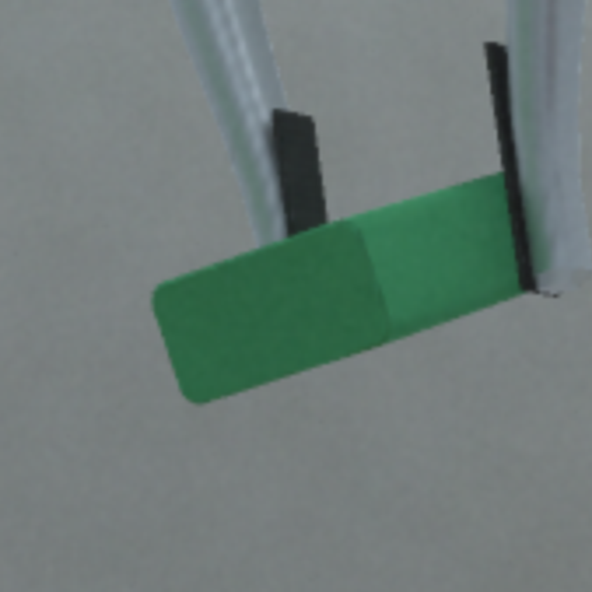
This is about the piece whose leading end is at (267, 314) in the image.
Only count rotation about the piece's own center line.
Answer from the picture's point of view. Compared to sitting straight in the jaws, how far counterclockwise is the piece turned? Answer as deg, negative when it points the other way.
3
